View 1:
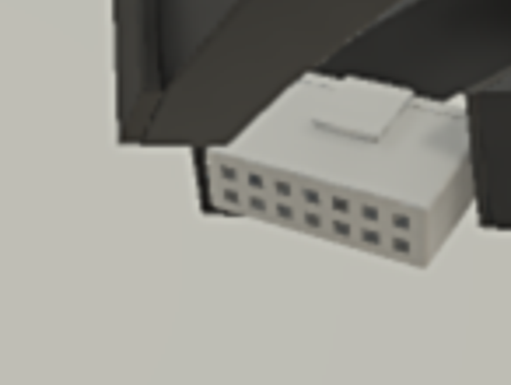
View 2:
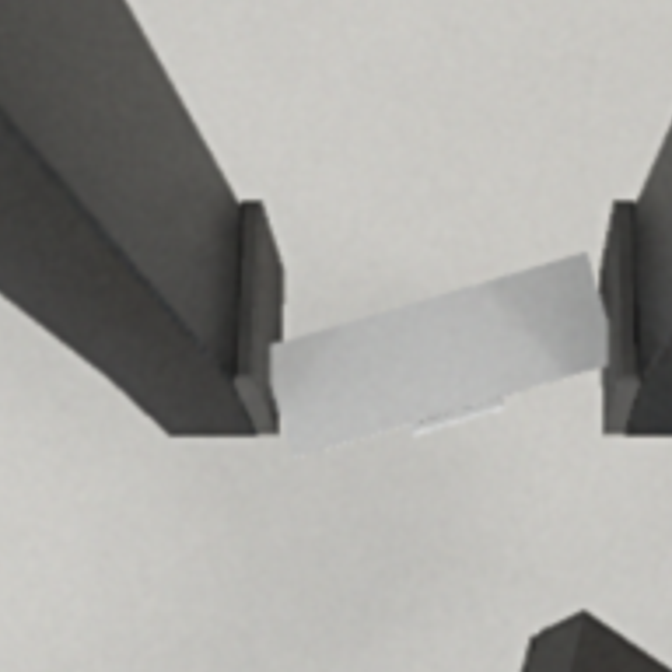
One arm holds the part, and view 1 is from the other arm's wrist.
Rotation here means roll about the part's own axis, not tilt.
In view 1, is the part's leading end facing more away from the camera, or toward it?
toward
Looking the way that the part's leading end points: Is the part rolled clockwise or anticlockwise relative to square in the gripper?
anticlockwise
